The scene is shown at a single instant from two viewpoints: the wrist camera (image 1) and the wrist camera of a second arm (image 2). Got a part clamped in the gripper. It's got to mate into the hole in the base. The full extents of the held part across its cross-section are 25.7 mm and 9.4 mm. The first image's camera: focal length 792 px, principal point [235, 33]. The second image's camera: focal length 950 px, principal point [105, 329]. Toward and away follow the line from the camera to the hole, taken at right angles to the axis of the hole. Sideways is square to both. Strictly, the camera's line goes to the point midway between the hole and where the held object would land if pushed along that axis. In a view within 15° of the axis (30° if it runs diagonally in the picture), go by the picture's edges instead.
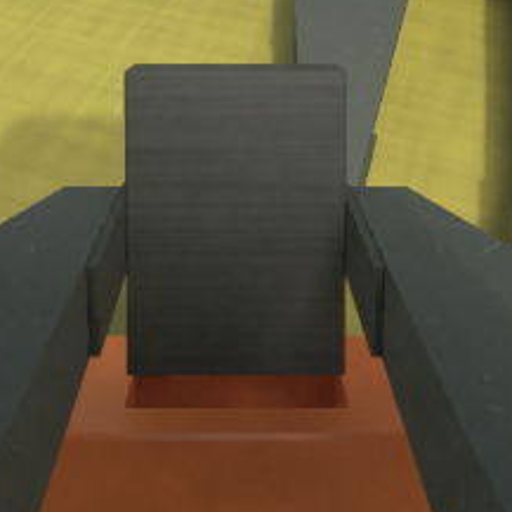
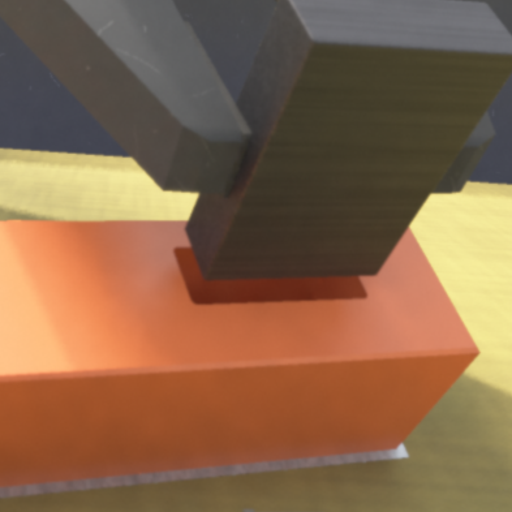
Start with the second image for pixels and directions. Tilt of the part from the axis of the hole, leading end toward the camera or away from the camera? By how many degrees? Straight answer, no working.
0°
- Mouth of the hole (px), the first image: [236, 386]
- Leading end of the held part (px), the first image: [235, 357]
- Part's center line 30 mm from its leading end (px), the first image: [235, 115]
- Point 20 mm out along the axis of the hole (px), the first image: [236, 227]
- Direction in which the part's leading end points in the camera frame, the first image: [0.00, 1.00, 0.05]
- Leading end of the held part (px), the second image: [281, 252]
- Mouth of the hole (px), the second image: [271, 273]
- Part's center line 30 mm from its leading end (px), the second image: [381, 66]
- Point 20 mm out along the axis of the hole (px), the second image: [330, 163]
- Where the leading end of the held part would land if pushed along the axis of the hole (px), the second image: [271, 271]
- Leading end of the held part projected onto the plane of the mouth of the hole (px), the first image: [235, 388]
